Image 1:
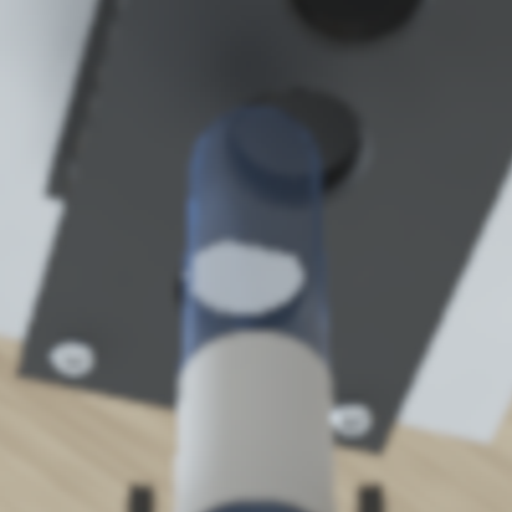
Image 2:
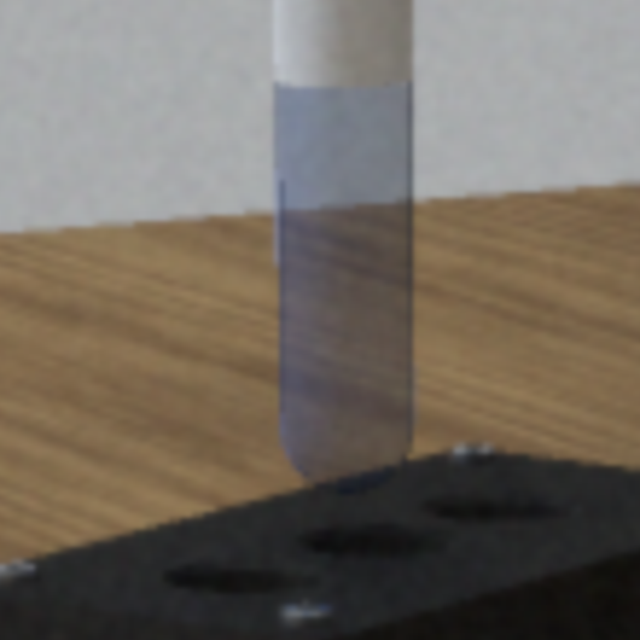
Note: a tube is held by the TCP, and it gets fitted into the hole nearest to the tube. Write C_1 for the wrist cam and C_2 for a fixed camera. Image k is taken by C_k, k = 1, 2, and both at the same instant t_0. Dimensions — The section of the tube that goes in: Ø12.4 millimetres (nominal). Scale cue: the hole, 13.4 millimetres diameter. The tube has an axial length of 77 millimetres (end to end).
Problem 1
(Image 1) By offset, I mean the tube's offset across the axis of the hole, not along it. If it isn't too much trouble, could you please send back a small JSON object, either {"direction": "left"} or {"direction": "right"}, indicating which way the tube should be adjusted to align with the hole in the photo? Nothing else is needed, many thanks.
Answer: {"direction": "right"}

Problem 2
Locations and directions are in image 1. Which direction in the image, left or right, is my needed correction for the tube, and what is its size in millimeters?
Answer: Right, 4.2 mm

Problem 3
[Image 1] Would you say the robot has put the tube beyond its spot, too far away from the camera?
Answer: No
